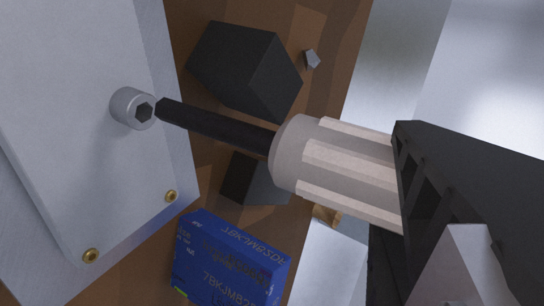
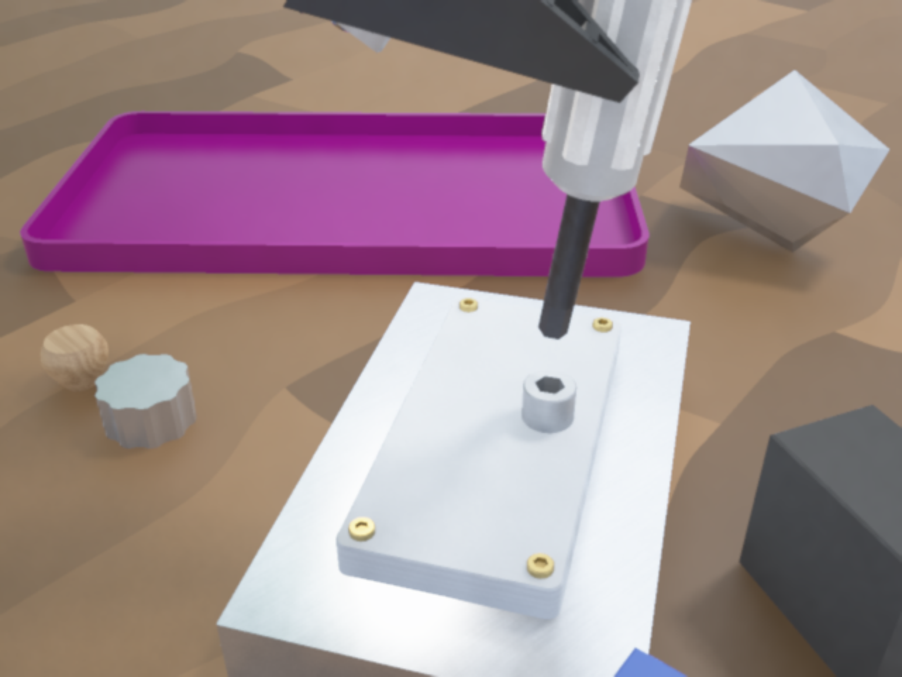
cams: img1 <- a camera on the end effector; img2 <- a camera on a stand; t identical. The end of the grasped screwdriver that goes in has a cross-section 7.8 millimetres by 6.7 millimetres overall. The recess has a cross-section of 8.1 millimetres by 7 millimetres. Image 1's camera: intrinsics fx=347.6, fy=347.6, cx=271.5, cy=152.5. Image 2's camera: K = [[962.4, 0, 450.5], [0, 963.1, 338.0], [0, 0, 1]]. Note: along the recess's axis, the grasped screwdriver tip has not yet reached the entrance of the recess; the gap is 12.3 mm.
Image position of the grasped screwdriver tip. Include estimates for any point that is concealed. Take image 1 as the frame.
[161, 108]
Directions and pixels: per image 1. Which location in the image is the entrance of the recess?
[144, 112]
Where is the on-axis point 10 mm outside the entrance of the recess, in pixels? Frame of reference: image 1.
[163, 120]
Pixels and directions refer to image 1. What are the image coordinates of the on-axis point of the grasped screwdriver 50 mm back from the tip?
[302, 154]
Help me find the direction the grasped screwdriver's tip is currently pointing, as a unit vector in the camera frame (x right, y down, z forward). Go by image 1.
[-0.89, -0.30, 0.36]
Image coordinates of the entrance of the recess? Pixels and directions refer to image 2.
[549, 384]
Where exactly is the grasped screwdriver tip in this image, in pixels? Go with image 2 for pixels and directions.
[552, 331]
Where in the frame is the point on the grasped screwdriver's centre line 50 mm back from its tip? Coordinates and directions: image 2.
[592, 156]
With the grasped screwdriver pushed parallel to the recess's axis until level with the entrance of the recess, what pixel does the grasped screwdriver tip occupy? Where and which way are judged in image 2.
[549, 370]
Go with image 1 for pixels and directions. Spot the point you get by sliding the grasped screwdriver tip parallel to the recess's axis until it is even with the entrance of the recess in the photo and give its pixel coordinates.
[137, 98]
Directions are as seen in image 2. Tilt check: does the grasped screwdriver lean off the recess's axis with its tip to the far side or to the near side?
Far side
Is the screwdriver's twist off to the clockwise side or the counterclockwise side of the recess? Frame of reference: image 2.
counterclockwise
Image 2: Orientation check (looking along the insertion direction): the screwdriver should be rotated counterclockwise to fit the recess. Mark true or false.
False
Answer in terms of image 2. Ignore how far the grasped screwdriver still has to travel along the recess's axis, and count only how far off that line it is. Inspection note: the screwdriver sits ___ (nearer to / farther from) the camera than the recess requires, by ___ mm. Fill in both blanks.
Farther from, 6.0 mm
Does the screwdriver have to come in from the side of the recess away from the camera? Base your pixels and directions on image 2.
Yes
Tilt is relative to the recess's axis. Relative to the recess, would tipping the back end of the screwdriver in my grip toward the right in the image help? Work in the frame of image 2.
No
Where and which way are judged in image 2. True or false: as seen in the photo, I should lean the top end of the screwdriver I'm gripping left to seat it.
True
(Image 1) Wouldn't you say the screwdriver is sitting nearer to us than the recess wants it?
Yes
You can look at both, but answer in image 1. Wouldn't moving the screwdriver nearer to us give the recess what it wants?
No
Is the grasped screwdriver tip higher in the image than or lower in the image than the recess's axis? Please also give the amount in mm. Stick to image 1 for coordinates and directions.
Higher, 3.5 mm
